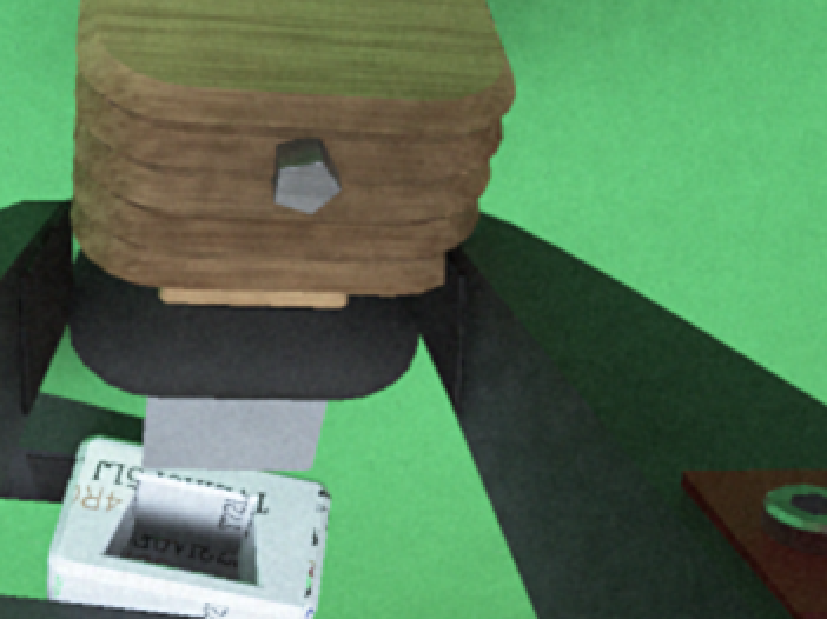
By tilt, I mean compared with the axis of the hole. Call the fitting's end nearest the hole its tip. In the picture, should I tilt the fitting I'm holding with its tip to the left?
Yes
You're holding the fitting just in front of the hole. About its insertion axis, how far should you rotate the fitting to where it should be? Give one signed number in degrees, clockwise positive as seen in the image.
+12°
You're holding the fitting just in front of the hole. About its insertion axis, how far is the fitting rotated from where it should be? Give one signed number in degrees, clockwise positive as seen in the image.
-12°
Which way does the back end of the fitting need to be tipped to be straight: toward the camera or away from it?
The back end needs to be tipped toward the camera.
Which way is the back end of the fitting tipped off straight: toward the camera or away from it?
The back end is tipped away from the camera.
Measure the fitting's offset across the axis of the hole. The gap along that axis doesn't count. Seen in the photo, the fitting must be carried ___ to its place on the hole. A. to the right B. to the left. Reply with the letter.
B
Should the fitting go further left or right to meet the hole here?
left
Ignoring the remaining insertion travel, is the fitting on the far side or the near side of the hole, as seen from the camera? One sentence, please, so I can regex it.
It is on the far side.
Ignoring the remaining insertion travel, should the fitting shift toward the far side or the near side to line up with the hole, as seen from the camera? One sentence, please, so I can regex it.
It should shift toward the near side.
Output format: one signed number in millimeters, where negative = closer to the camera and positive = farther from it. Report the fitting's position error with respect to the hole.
4
